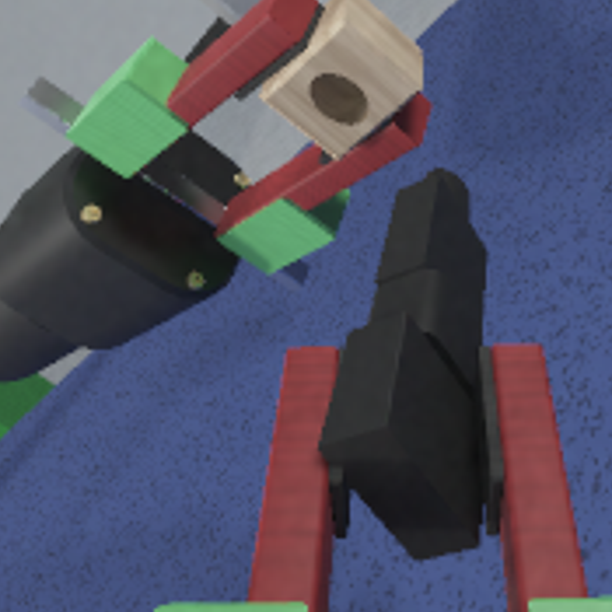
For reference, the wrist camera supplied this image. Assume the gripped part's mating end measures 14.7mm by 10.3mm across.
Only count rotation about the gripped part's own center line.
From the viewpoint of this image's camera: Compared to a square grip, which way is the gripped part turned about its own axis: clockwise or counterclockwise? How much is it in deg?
counterclockwise, 29°
